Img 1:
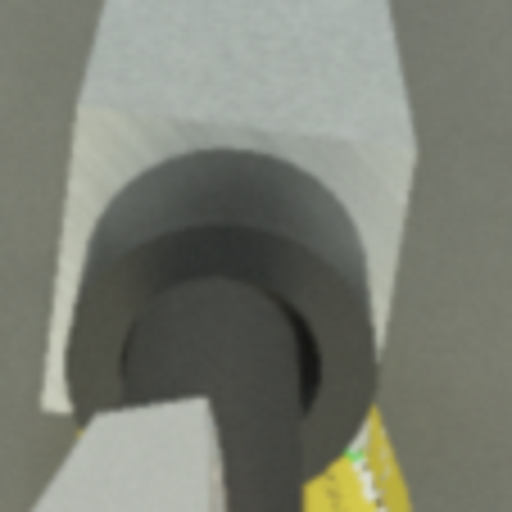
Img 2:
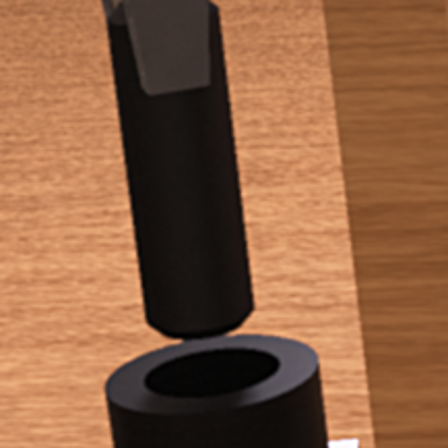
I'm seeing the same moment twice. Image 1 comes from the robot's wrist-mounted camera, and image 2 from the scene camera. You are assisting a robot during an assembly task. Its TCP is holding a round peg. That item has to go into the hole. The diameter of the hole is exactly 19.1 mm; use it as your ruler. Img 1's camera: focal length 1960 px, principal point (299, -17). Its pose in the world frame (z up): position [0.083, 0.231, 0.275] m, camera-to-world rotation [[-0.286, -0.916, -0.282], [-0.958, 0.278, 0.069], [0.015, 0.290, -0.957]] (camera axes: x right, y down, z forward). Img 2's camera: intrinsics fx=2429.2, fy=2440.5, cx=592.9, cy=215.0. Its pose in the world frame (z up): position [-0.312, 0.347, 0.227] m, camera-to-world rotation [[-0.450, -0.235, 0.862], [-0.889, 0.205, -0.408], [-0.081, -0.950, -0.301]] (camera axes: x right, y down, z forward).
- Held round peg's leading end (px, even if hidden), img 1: (212, 347)
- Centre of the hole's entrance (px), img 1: (221, 369)
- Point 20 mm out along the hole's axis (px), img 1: (215, 482)
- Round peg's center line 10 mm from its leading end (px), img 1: (210, 397)
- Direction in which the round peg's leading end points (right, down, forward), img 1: [-0.03, -0.25, 0.97]
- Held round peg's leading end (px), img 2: (202, 327)
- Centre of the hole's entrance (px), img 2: (212, 372)
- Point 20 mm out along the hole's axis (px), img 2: (193, 235)
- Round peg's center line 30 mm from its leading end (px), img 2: (175, 119)
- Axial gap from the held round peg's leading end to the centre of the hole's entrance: 5 mm
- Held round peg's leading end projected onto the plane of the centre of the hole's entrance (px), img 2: (206, 361)
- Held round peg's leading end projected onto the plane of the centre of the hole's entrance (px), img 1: (214, 322)
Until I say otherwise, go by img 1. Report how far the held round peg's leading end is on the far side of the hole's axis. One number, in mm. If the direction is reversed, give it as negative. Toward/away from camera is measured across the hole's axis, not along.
-5
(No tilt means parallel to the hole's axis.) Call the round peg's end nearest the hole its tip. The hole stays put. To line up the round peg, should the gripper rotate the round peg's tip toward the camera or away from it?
Rotate the tip 2.3° toward the camera.
